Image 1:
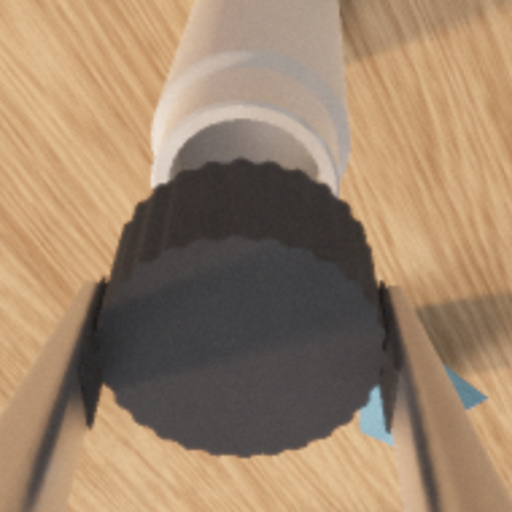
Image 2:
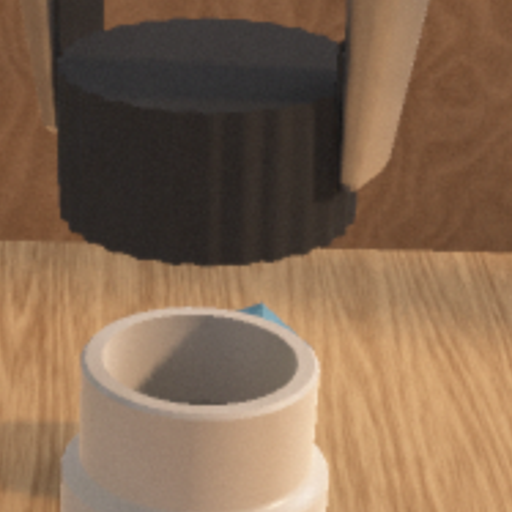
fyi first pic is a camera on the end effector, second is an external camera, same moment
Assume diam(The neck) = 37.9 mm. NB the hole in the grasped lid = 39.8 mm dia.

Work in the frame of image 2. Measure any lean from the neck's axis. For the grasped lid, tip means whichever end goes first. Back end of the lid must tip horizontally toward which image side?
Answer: Right
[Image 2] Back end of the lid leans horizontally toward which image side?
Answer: Left
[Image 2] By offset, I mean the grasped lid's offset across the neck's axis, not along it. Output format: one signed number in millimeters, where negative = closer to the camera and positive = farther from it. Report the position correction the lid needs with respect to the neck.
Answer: -3
